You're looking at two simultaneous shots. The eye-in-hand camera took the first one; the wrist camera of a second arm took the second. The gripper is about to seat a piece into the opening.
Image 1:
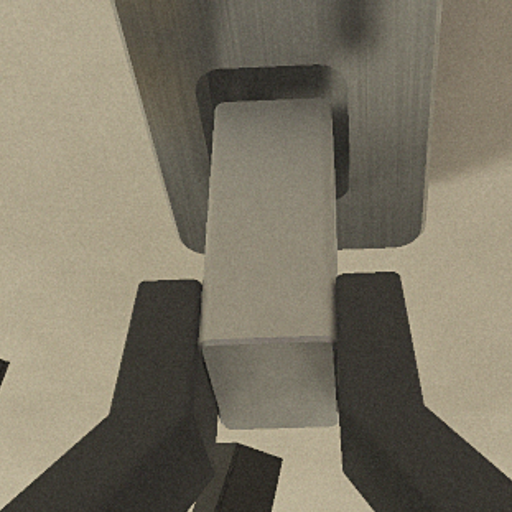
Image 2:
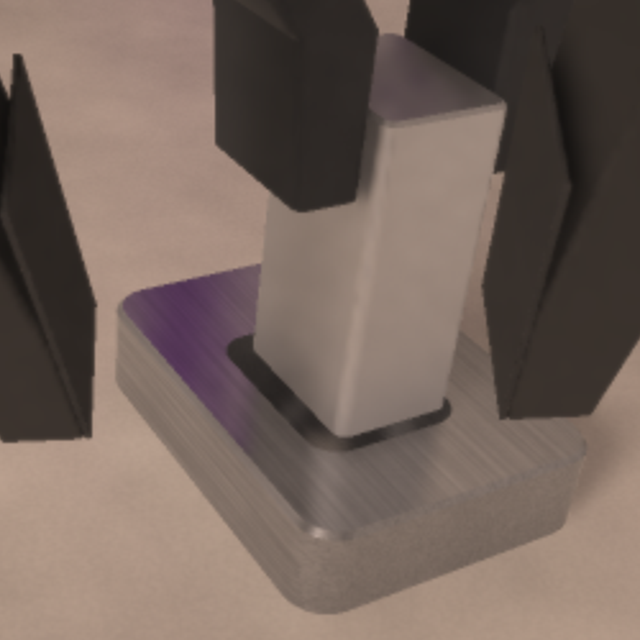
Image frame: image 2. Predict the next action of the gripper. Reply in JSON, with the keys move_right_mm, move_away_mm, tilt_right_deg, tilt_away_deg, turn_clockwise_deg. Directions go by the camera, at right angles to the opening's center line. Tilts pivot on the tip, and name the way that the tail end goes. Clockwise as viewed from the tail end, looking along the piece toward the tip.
{"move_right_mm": -1.4, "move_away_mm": 1.5, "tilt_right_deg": 0, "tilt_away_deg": 0, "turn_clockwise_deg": 0}
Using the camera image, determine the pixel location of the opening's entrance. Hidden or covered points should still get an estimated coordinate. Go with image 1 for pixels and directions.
(277, 141)
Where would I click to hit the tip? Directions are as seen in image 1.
(279, 155)
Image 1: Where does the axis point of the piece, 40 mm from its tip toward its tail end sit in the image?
(275, 344)
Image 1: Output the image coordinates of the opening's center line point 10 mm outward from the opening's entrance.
(276, 183)
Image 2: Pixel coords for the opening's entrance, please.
(336, 378)
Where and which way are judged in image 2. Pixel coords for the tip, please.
(345, 377)
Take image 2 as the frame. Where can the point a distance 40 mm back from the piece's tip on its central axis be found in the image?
(384, 131)
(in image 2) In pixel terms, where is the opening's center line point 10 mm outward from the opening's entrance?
(344, 322)
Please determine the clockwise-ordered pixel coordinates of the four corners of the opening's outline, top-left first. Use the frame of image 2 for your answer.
(214, 343), (348, 309), (465, 415), (322, 459)
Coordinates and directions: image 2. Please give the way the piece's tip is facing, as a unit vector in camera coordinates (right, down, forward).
[-0.08, 0.81, 0.59]
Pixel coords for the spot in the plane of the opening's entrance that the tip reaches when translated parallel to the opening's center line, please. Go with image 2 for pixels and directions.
(344, 385)
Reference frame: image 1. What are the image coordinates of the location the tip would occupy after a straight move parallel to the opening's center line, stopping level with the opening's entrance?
(279, 149)
